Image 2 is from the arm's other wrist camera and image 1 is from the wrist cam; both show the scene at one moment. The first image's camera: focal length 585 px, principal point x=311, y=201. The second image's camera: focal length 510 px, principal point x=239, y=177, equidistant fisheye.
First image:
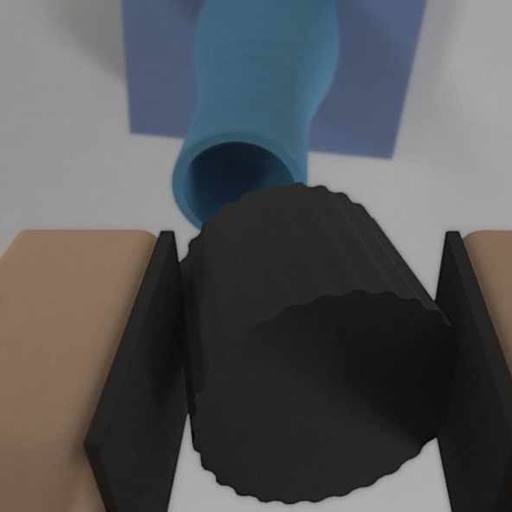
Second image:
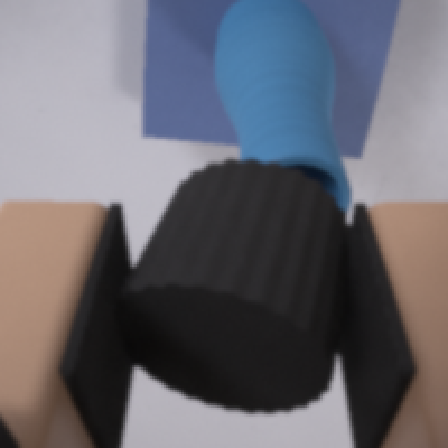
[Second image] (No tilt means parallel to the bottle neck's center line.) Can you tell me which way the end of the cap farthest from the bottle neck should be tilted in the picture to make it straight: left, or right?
Right

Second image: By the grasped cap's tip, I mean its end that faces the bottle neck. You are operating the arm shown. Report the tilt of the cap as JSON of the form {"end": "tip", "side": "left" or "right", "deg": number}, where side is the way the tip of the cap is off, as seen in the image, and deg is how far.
{"end": "tip", "side": "right", "deg": 15}

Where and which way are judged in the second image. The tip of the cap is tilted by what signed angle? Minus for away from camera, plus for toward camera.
+3°

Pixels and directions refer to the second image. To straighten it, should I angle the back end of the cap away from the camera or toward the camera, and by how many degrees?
Toward the camera, 3 degrees

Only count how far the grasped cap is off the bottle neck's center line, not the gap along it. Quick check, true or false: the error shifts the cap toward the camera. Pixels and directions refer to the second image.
True

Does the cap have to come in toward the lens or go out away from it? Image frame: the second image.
out

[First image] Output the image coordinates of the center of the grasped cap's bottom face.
x=285, y=279

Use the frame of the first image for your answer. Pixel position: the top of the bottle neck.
x=239, y=191

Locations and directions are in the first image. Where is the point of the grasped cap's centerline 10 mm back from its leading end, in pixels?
x=315, y=357

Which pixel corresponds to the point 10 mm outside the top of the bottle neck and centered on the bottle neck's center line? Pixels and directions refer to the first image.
x=227, y=255

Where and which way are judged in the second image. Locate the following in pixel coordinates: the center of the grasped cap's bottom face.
x=259, y=235

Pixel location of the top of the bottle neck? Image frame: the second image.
x=296, y=203

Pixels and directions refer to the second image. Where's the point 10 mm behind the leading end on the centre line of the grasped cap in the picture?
x=232, y=313

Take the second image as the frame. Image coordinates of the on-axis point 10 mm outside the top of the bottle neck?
x=305, y=260

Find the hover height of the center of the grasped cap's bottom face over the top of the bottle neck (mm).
9.6 mm

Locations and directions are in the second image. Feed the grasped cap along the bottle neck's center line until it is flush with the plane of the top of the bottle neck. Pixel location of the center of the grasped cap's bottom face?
x=256, y=181

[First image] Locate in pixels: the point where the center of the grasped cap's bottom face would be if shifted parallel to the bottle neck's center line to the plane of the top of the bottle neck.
x=289, y=217

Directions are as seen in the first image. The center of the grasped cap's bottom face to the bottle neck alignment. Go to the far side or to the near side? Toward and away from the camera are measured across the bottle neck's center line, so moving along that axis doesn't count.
Near side

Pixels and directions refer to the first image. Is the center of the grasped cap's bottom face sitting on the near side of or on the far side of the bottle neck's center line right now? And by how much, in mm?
Far side, 2.4 mm

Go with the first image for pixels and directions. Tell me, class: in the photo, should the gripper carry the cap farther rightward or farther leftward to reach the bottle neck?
It should carry it farther leftward.

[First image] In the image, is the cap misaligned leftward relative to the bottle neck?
No
